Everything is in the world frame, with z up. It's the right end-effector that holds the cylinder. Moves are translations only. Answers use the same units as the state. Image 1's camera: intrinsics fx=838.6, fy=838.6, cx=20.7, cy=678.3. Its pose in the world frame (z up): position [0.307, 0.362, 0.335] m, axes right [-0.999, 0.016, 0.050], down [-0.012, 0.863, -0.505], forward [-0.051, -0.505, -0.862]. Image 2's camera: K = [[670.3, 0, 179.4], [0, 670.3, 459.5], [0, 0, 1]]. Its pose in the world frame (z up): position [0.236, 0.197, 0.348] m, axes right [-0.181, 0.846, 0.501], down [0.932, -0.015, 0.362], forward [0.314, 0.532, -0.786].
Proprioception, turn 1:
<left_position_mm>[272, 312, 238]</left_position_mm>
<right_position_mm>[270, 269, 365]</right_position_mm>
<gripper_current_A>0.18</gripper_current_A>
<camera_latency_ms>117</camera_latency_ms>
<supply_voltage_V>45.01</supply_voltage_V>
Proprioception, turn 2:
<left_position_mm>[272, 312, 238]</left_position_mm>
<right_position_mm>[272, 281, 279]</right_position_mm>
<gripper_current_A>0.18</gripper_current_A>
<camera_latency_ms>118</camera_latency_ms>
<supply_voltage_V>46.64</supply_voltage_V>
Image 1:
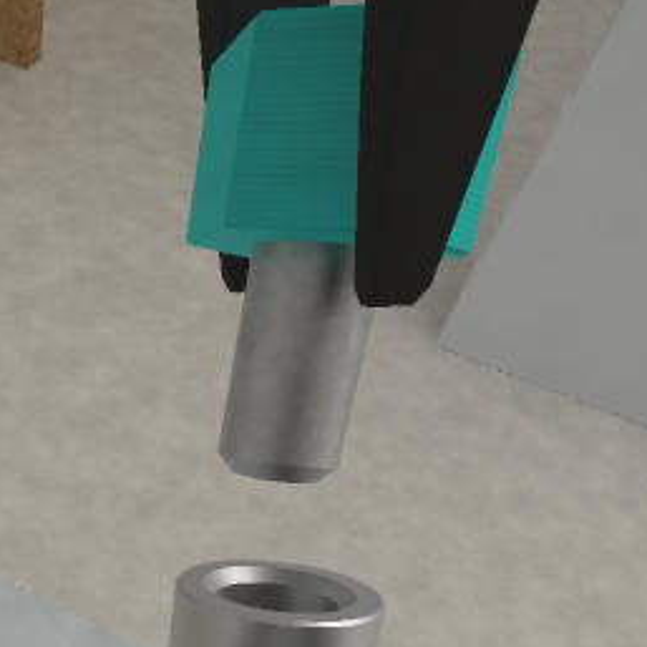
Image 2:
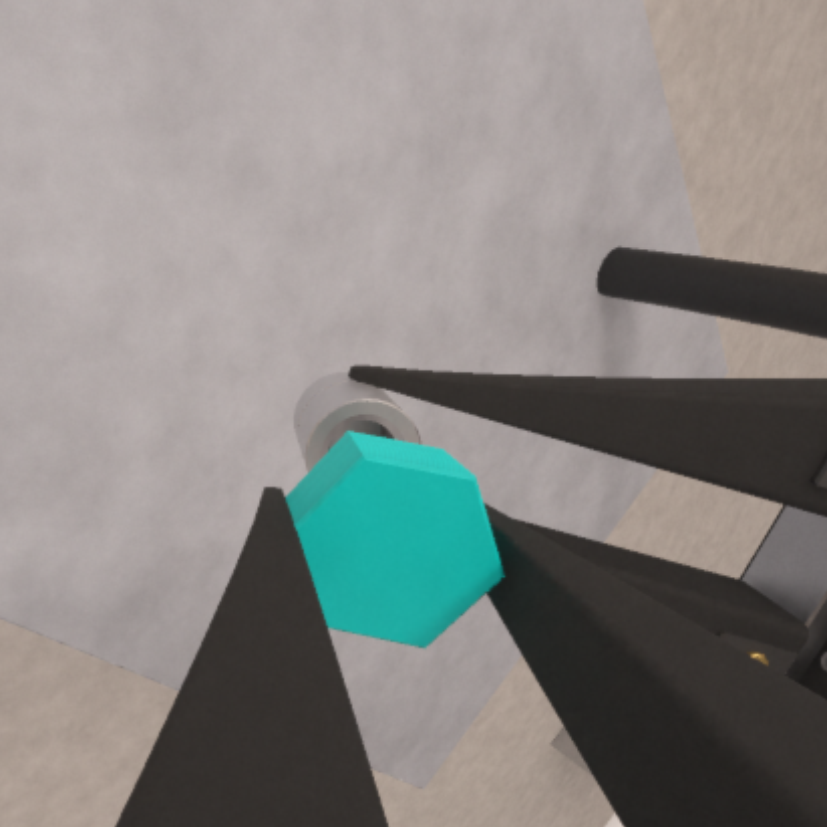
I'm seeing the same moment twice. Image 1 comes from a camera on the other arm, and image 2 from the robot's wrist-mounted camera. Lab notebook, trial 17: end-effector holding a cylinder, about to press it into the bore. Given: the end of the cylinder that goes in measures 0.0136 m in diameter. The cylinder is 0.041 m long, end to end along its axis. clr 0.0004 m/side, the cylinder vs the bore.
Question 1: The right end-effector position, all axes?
[272, 281, 279]
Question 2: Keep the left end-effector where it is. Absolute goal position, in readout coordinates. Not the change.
[272, 312, 238]
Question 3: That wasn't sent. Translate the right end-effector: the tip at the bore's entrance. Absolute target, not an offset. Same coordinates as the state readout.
[271, 291, 271]
